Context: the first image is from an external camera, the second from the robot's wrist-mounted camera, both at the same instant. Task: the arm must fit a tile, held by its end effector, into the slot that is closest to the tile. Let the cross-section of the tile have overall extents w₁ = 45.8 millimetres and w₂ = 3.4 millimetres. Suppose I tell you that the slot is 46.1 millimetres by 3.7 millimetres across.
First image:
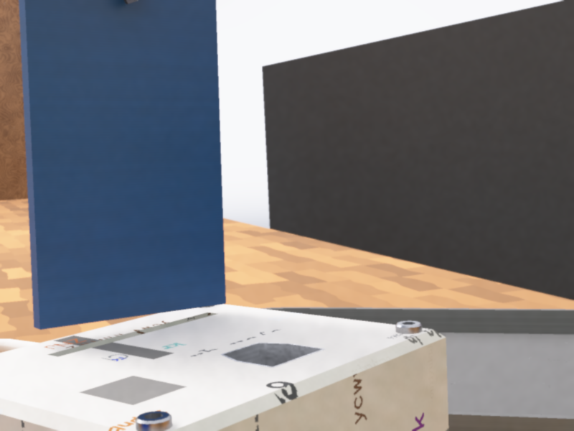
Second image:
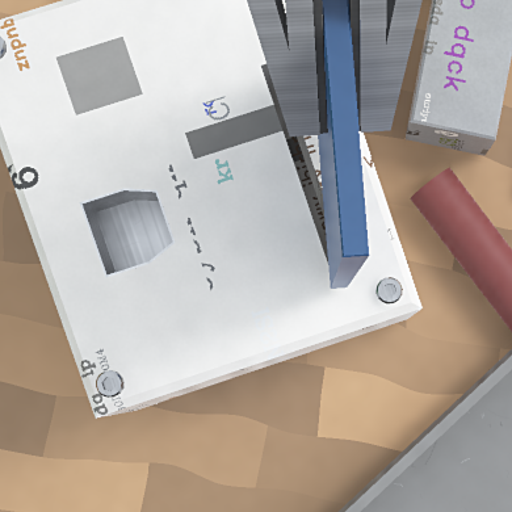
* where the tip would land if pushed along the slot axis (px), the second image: [329, 177]

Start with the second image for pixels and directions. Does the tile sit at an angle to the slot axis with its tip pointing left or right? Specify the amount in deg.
left, 1°
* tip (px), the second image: [329, 174]

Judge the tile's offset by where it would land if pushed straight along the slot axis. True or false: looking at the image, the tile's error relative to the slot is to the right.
True

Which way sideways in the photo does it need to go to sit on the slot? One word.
left
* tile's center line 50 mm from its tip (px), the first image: [126, 90]

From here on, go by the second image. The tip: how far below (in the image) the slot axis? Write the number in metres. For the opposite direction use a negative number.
0.001

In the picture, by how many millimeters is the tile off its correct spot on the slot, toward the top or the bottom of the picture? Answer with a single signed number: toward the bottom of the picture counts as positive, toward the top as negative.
+1 mm
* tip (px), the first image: [135, 315]
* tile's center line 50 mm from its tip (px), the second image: [334, 127]

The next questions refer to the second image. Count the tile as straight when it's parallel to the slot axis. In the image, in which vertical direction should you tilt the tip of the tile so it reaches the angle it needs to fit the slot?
Down
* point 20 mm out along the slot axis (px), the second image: [303, 151]
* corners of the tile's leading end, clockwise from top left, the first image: [33, 327], [218, 302], [226, 304], [39, 329]

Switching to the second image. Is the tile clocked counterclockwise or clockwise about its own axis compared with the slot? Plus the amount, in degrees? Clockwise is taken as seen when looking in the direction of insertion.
clockwise, 14°

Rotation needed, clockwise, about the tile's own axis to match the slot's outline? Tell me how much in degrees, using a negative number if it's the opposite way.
-14
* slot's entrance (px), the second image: [305, 171]
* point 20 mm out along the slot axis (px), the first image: [134, 241]
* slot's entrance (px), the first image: [139, 332]
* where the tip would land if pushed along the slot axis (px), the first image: [136, 328]
